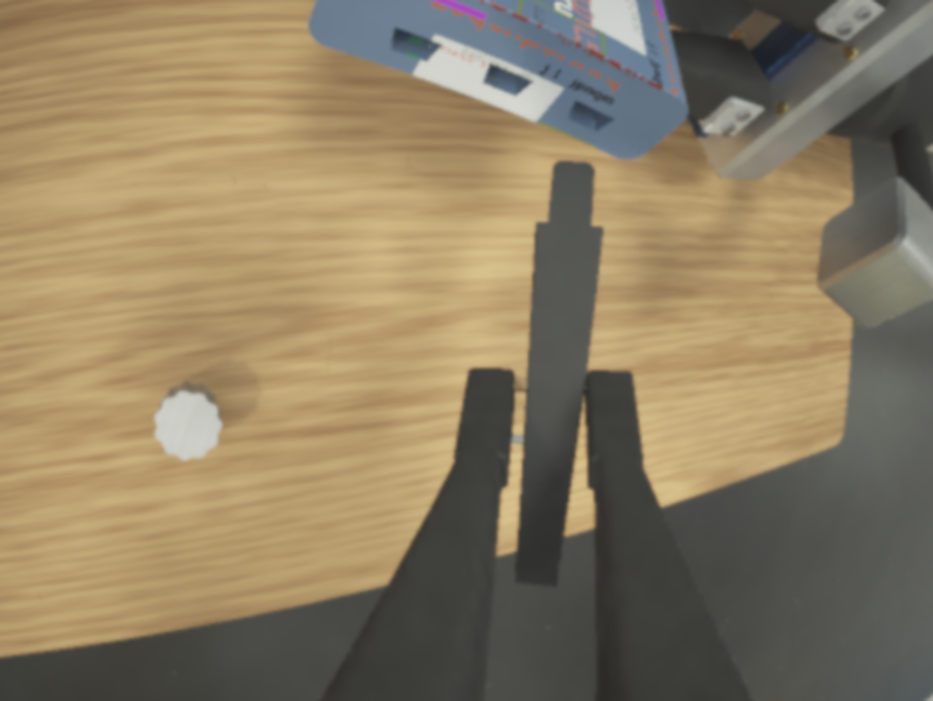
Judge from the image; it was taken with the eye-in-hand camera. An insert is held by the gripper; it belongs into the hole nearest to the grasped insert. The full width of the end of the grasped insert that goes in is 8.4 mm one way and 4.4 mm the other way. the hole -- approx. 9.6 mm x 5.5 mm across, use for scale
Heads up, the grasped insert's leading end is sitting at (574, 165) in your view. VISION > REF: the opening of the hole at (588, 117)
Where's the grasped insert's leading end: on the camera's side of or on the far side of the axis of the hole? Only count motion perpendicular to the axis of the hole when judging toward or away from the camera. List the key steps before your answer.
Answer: Tip at (574, 165), hole at (588, 117)
Gap along the axis ≈ 10.2 mm
Pushed straight in, it lands at (573, 131)
Its miss has a component of 13.1 px away from the camera
Scale that way ≈ 3.33 px/mm
Offset = 13.1 / 3.33 = 3.9 mm
Final answer: Far side
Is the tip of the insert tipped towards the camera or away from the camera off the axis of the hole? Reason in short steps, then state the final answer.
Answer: If it were straight, the insert would be seen about 48° from end-on
It's seen about 54° from end-on
Its back end leans 54 - 48 = 6° away from the camera, so its tip points towards the camera
Final answer: Towards
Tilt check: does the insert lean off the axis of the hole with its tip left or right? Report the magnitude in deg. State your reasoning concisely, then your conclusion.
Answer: Tip at (574, 165)
50 mm back along its center line: (553, 407)
If it were straight, that would be at (576, 399)
The difference has a component of 24.1 px left
At about 5.97 px/mm, that's 24.1 / 5.97 = 4.0 mm
Its back end leans asin(4.0 / 50) = 5° that way, so its tip points right
Final answer: Right, 5°
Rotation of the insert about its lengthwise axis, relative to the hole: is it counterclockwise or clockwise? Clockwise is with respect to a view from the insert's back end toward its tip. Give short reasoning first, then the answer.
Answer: Across its tip, its midline runs from (559, 164) to (589, 166)
Matched to the hole, that would run from (561, 160) to (586, 171)
So it's rolled about 32° counterclockwise
Final answer: Counterclockwise
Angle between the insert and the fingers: 34°
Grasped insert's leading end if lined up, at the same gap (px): (590, 152)
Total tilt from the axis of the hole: 7°
